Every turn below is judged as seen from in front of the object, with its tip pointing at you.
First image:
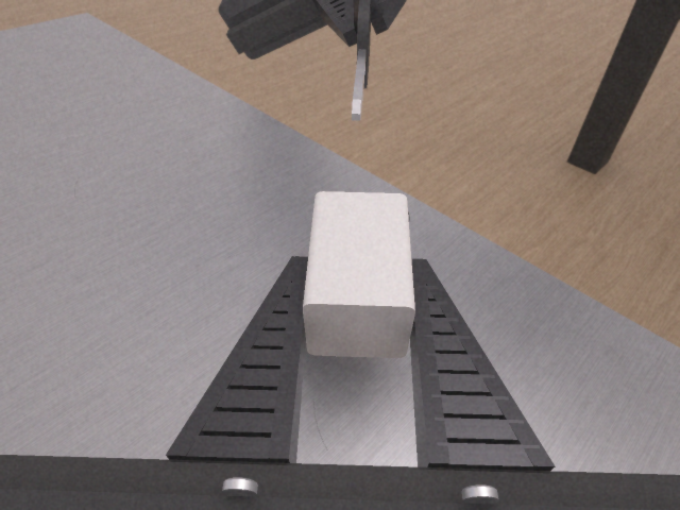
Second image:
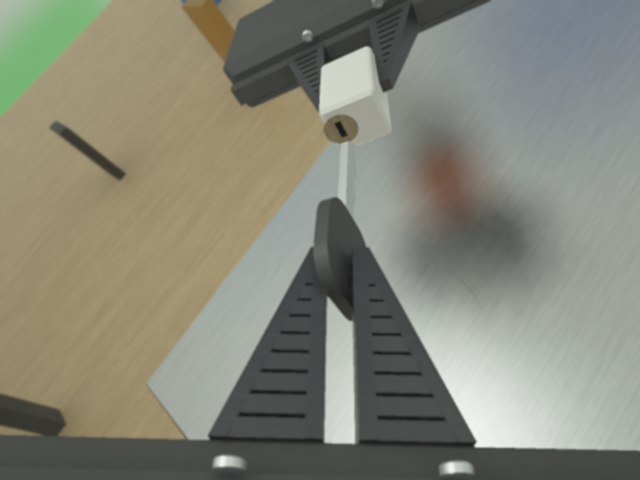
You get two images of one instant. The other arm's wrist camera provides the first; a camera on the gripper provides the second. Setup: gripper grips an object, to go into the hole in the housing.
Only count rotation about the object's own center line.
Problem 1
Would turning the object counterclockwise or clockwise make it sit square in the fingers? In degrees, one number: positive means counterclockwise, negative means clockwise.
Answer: +25

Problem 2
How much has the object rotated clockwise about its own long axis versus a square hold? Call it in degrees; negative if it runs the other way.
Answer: +25

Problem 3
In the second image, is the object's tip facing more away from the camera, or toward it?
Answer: Away
